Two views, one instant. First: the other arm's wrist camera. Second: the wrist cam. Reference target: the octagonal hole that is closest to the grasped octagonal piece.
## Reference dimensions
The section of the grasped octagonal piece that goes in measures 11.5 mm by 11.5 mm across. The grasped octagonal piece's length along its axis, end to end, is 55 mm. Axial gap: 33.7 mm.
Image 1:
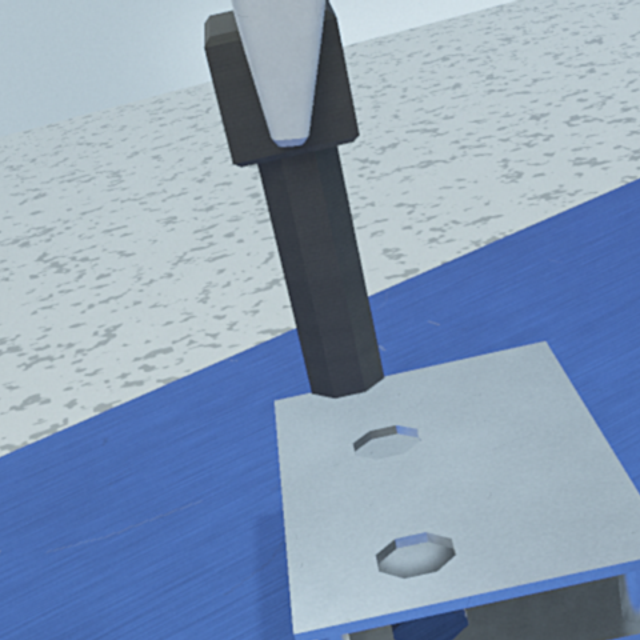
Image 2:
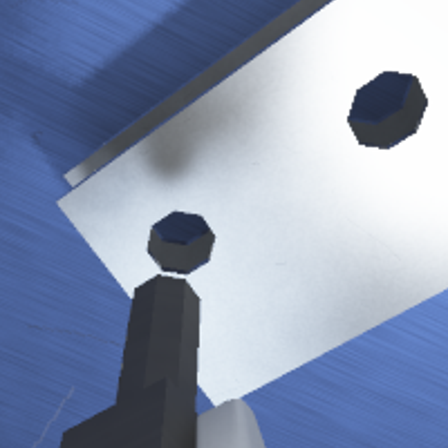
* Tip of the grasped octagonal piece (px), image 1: (346, 379)
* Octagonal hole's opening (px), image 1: (415, 554)
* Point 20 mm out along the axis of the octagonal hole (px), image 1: (394, 450)
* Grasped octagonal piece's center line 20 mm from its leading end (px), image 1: (320, 258)
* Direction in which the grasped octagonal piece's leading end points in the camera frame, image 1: [0.19, 0.83, 0.52]
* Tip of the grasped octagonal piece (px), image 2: (165, 306)
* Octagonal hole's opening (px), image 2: (180, 243)
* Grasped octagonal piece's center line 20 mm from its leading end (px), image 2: (158, 371)
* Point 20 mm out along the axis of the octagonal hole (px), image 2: (180, 290)
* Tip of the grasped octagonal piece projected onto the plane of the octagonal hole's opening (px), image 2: (168, 224)
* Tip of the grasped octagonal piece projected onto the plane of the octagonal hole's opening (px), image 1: (386, 560)
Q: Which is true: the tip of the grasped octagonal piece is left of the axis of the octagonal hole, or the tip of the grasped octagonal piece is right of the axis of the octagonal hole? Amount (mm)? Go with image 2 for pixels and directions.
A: 2.7 mm left
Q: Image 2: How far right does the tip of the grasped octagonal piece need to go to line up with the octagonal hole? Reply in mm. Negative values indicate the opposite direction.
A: +2.7
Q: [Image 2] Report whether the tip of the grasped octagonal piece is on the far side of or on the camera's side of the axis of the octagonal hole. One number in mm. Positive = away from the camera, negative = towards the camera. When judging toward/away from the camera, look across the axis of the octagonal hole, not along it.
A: -4.2
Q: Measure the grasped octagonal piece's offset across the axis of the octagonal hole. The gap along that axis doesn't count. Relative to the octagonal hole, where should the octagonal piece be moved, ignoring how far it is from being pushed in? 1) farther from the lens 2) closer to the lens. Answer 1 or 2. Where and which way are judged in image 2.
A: 1
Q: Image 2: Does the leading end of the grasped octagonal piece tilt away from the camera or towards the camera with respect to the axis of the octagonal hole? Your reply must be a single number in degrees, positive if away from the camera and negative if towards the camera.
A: -1
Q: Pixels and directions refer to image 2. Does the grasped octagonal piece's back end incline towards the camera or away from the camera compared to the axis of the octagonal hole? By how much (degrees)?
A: 1 degree away
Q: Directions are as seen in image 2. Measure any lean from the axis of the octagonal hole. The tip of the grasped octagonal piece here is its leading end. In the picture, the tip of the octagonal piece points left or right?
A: right
